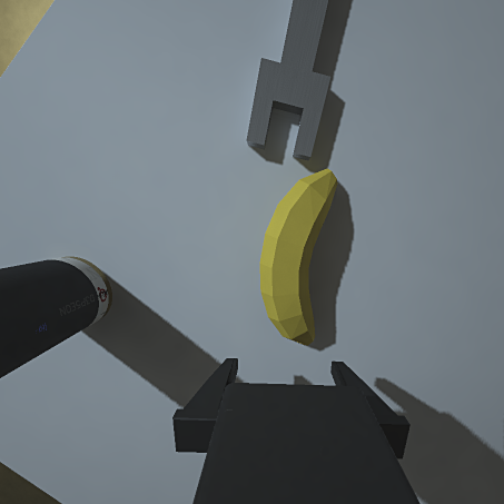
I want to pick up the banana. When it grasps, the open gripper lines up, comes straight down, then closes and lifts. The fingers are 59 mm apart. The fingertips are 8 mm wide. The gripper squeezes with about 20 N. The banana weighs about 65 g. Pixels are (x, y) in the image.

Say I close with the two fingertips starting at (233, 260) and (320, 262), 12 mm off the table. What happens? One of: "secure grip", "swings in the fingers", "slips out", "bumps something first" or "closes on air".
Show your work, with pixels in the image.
Way in: clear.
The fingers overlap it by 17 mm from their tips.
Width at the pads: 33 mm
Once gripped, the pads press on it head-on.
Weight: about 65 g
Center of mass: (292, 265), 6 mm horizontally from the middle of where it's gripped
The pads can hold that.
Answer: secure grip
